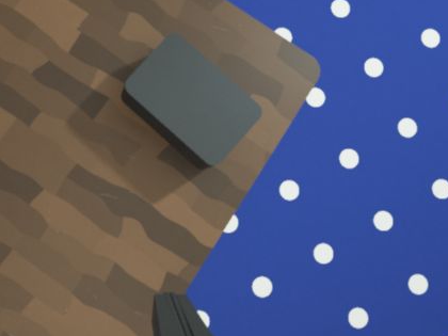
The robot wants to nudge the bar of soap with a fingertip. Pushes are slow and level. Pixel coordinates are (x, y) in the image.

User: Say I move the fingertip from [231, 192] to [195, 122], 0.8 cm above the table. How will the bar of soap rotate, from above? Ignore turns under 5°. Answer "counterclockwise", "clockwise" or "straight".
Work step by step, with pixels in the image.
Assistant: In the image, it goes mostly up.
The center of mass is at [188, 103].
The push's line passes through the center of mass.
Pushing up, through the center of mass, slides it with almost no turn.
Answer: straight
